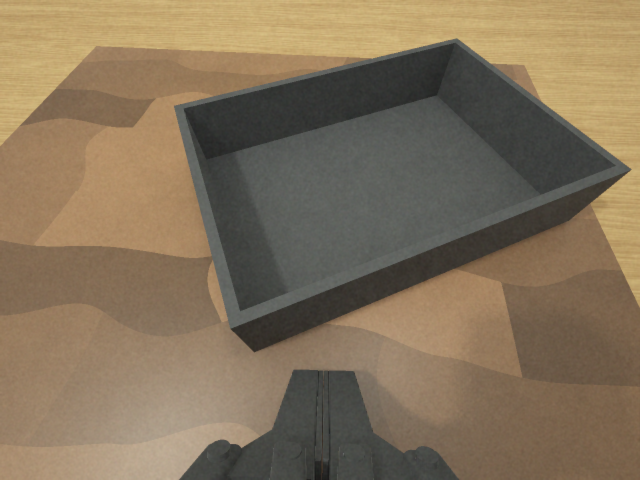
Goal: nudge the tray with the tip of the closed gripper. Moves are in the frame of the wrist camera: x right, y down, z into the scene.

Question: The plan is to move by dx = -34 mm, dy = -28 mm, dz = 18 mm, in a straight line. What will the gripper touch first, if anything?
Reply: The tray

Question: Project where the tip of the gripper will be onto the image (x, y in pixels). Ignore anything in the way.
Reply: [238, 294]
